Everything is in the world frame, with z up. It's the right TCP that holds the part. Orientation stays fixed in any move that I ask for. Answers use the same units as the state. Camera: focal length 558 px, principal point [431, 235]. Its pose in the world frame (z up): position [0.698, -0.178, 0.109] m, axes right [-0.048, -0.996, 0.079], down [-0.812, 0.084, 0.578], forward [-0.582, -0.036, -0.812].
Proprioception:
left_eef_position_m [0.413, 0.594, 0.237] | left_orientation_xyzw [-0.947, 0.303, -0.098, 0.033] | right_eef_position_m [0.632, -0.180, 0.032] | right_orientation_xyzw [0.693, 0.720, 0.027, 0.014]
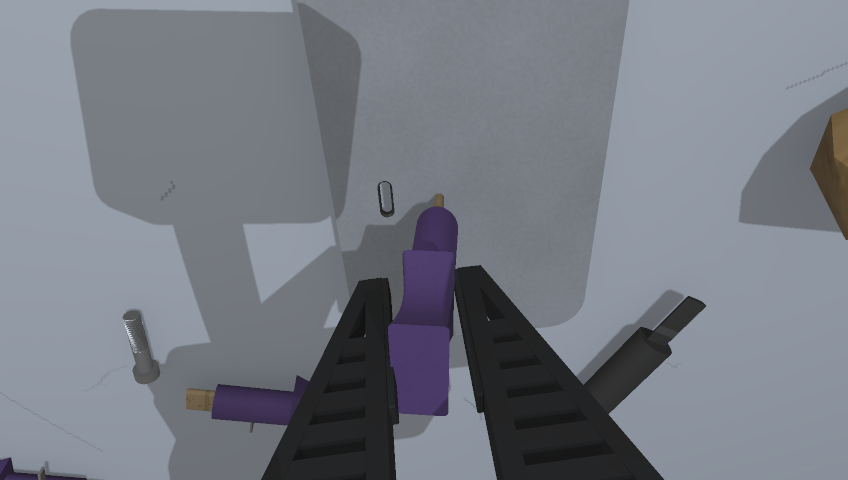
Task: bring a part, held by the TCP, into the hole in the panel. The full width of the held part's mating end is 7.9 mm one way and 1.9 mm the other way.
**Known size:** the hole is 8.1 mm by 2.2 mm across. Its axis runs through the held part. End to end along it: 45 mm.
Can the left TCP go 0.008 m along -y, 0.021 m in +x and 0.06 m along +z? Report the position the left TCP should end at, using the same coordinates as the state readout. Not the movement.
[0.434, 0.586, 0.297]

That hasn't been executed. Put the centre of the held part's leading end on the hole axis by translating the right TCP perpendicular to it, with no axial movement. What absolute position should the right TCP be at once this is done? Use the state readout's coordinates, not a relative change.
[0.635, -0.169, 0.032]
